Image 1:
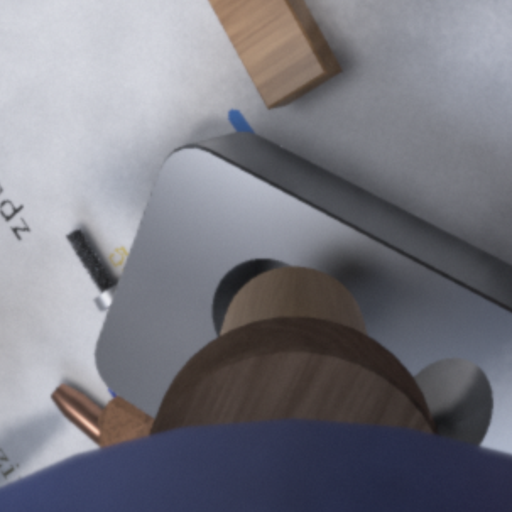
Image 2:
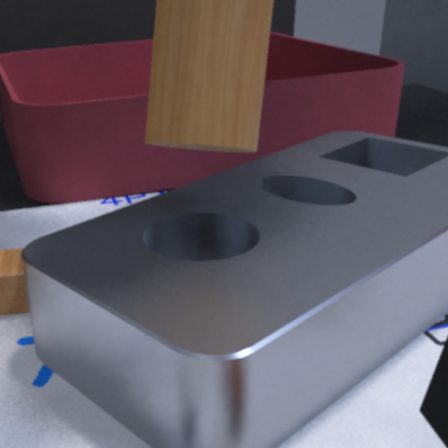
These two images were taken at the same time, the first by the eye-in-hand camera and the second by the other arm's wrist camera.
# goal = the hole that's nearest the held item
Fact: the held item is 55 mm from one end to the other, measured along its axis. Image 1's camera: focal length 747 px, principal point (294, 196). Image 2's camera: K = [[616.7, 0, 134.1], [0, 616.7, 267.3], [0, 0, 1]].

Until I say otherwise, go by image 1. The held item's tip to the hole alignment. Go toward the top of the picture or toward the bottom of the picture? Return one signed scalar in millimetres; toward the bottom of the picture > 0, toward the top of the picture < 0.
4.7

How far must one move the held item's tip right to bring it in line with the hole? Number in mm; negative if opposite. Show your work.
Leading end at (294, 335), hole at (269, 319)
Gap along the axis ≈ 17.8 mm
Pushed straight in, it lands at (322, 305)
Its miss has a component of 53.4 px right
Scale that way ≈ 4.32 px/mm
Offset = 53.4 / 4.32 = 12.4 mm
=> -12.4

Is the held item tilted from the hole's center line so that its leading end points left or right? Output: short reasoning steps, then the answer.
Leading end at (294, 335)
30 mm back along its center line: (294, 404)
If it were straight, that would be at (228, 403)
The difference has a component of 61.6 px right
At about 6.02 px/mm, that's 61.6 / 6.02 = 10.2 mm
Its rear end leans asin(10.2 / 30) = 20° that way, so its leading end points left
=> Left
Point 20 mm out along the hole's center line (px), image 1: (231, 353)
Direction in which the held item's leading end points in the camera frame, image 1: [0.00, -0.18, 0.98]
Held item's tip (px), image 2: (200, 147)
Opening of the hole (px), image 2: (200, 234)
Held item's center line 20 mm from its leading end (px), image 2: (208, 64)
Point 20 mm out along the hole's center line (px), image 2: (200, 154)
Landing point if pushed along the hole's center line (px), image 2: (200, 213)

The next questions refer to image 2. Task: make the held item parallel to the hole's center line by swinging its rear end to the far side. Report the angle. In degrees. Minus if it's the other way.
-19

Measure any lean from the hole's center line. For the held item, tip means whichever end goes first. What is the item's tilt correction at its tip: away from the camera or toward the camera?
The tip needs 19° away from the camera.
